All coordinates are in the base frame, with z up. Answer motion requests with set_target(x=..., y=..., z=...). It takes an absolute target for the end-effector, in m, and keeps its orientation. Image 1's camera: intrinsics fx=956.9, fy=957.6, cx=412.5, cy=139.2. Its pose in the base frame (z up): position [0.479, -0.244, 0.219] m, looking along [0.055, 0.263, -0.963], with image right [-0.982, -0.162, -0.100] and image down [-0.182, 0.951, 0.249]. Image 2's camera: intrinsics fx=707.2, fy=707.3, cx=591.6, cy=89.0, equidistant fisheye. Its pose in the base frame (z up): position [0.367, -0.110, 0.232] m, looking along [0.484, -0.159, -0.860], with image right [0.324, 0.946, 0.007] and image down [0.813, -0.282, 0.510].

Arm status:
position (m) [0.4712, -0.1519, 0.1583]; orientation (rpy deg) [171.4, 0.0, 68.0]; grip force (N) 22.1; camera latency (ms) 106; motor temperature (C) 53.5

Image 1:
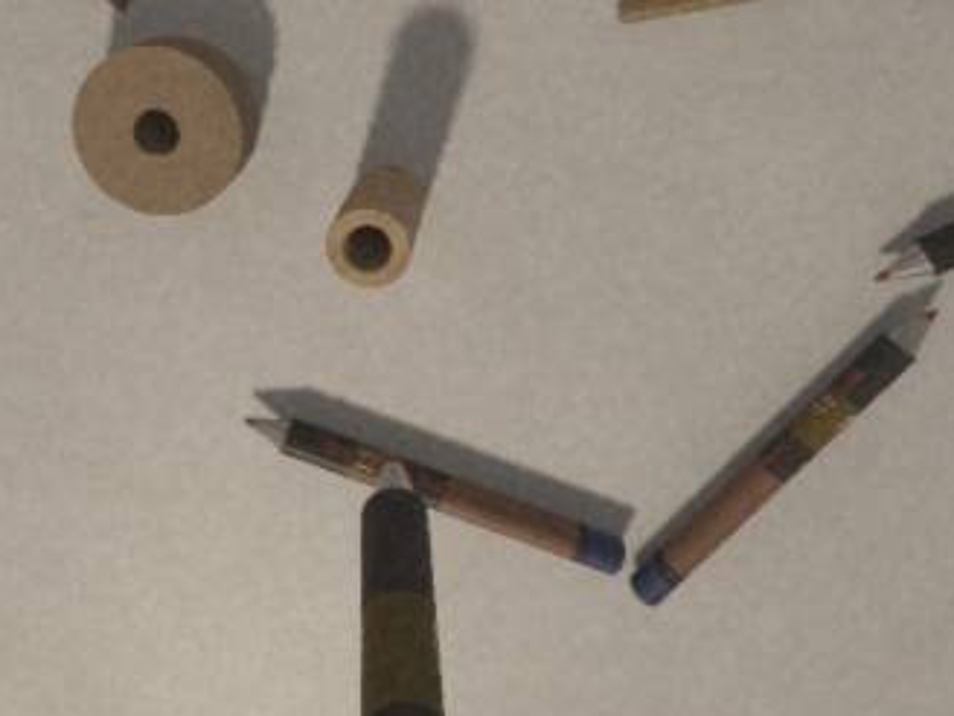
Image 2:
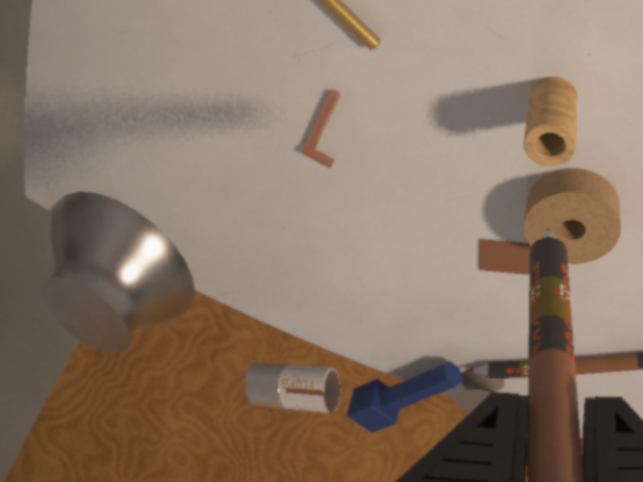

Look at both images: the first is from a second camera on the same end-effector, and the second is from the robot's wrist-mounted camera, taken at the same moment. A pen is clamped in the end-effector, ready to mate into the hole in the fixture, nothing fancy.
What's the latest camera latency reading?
106 ms
